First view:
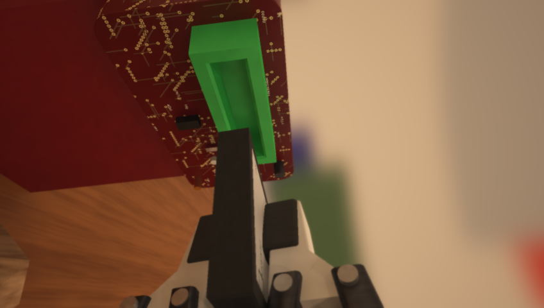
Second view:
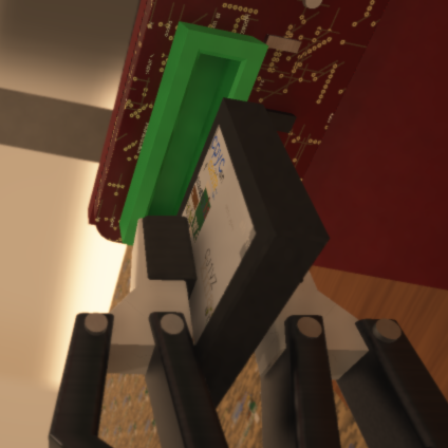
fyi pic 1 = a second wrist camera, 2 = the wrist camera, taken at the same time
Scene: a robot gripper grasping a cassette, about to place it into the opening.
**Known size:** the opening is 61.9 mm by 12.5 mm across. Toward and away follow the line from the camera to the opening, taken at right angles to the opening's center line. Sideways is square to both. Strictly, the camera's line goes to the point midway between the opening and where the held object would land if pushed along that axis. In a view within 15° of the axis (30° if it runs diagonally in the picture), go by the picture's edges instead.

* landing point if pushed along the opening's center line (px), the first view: (248, 118)
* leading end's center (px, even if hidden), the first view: (251, 187)
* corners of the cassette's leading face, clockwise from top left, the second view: (224, 99), (258, 105), (181, 277), (155, 273)
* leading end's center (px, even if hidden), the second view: (199, 200)

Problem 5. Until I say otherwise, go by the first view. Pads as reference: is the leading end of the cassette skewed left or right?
left

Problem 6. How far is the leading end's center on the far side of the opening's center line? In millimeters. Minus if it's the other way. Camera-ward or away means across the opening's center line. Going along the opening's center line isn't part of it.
-0.8

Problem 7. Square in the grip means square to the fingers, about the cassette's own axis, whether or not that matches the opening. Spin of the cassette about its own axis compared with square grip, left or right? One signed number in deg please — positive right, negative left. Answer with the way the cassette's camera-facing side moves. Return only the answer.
+9
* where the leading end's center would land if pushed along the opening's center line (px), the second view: (178, 155)
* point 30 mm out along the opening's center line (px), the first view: (243, 180)
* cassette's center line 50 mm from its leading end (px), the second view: (233, 346)

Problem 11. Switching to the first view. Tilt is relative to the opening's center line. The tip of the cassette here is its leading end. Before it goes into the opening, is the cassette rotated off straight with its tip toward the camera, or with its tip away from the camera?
It's rotated with its tip away from the camera.

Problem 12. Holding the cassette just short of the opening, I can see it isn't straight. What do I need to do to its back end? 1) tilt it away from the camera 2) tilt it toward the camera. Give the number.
1

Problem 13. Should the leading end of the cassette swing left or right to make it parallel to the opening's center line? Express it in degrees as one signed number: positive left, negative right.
+1
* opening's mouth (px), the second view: (187, 155)
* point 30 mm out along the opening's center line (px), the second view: (208, 195)
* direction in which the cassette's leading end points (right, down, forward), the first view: [-0.07, -0.71, 0.70]
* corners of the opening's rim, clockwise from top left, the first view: (209, 65), (244, 61), (264, 157), (240, 160)
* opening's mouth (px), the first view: (242, 120)
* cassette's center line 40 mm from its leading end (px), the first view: (254, 297)

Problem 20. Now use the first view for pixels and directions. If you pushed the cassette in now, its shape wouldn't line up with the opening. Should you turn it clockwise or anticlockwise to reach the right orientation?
Turn it clockwise.

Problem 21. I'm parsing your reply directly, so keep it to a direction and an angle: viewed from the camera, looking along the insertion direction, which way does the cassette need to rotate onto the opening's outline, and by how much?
clockwise 2°

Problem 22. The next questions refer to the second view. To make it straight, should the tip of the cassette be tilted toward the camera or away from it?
The tip should be tilted 7° away from the camera.

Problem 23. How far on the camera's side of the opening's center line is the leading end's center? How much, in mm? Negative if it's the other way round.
+1.7

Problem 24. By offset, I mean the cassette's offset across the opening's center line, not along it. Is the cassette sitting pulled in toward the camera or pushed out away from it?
Pulled in toward the camera, 1.7 mm.

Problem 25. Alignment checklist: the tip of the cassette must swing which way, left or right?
left

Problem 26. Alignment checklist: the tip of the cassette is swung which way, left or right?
right
